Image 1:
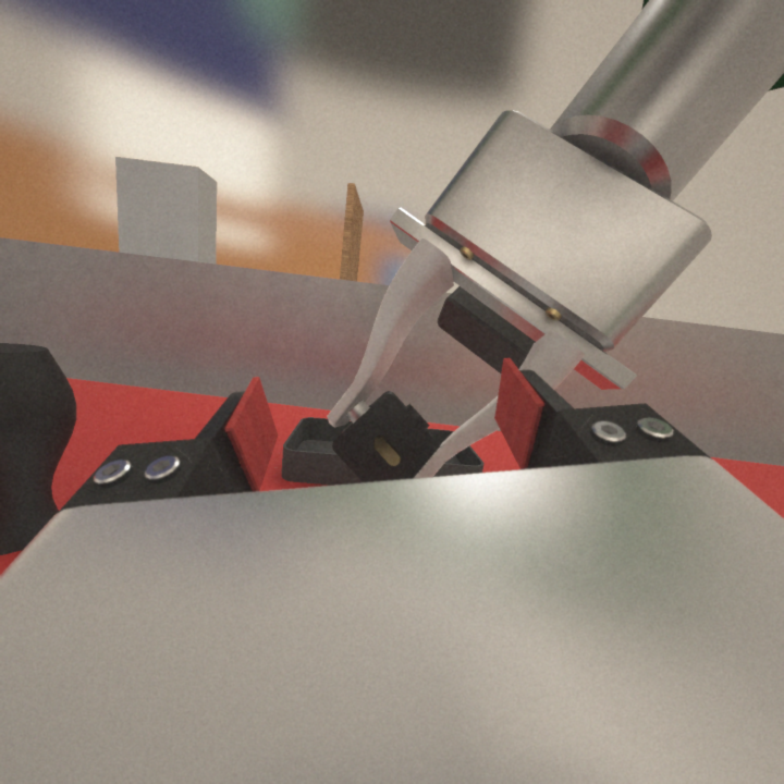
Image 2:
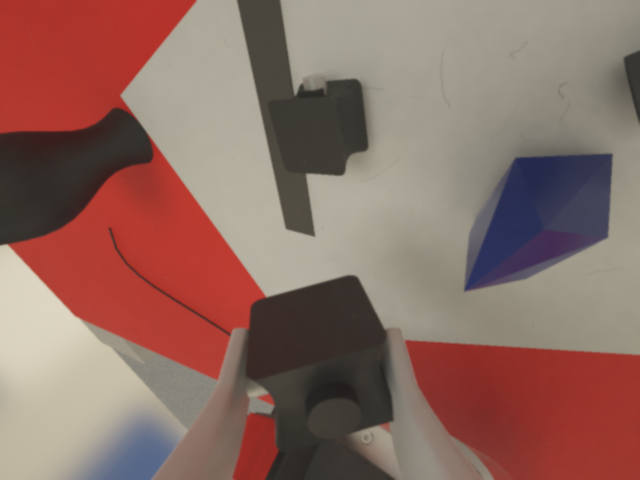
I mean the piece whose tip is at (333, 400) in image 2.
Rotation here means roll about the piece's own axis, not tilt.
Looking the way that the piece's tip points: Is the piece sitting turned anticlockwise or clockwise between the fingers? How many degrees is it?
anticlockwise, 8 deg
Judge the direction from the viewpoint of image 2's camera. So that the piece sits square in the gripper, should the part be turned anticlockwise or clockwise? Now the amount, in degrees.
clockwise, 8 deg
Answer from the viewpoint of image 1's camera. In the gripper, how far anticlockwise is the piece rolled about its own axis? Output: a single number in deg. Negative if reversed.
-8
